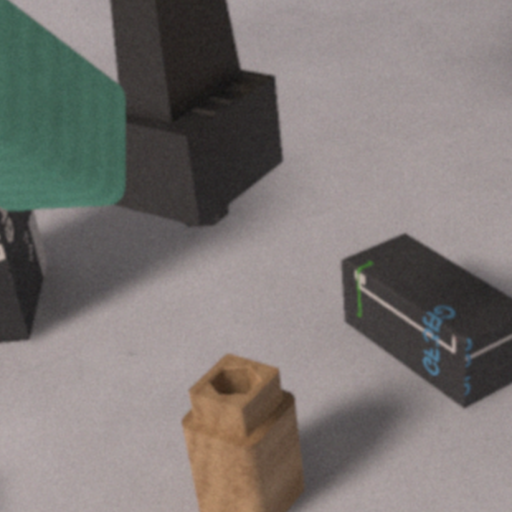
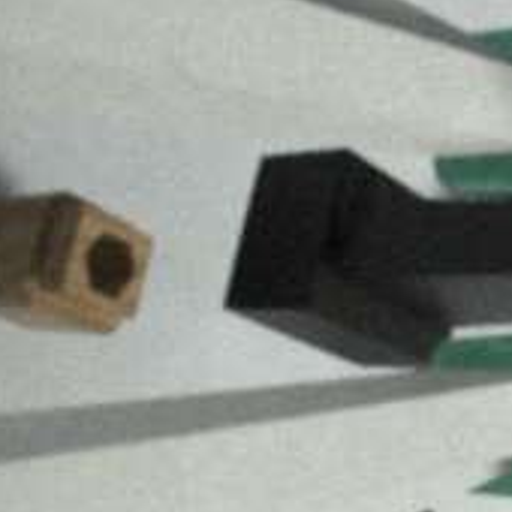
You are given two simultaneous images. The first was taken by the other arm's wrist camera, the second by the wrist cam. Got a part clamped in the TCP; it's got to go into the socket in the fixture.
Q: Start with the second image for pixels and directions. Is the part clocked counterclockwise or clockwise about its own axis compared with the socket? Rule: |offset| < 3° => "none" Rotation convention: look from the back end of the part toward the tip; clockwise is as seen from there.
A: none
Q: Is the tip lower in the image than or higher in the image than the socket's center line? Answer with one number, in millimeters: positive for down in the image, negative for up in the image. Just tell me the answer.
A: 0
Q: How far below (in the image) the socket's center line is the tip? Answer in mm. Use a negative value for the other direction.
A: 0
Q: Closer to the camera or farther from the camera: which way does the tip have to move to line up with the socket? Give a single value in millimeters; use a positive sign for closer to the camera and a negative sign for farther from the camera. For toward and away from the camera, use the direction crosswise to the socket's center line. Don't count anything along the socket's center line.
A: 2
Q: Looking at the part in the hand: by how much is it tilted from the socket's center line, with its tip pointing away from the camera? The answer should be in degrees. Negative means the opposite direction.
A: 0
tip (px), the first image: [202, 215]
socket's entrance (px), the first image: [234, 379]
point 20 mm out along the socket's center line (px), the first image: [217, 270]
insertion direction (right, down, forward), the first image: [0.02, 0.75, 0.66]
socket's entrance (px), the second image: [110, 264]
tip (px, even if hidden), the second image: [278, 266]
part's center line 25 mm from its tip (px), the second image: [460, 264]
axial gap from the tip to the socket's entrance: 30 mm
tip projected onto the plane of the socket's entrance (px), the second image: [122, 267]
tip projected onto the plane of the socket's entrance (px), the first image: [229, 387]
